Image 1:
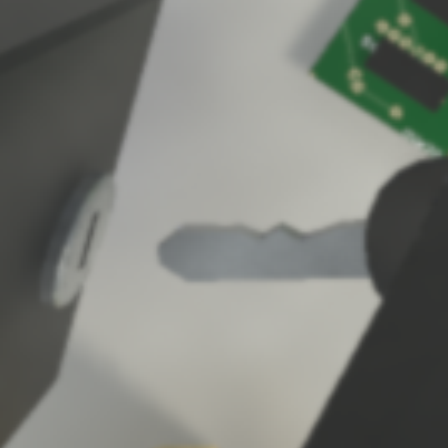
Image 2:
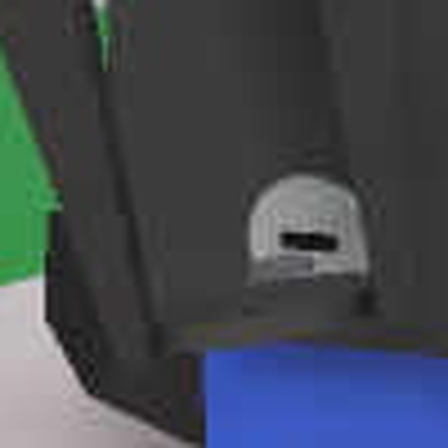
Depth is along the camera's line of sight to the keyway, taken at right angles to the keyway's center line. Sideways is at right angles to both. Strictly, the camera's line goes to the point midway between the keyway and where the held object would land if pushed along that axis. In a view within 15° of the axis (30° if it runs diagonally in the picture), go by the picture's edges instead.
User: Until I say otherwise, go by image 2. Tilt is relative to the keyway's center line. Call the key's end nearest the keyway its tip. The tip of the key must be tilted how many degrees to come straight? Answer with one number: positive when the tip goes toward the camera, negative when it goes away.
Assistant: +20°

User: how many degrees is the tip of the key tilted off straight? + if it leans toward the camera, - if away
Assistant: -20°

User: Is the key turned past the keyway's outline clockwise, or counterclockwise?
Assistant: counterclockwise

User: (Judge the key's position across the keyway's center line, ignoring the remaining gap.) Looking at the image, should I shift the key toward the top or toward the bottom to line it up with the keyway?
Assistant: Shift it toward the top of the image.
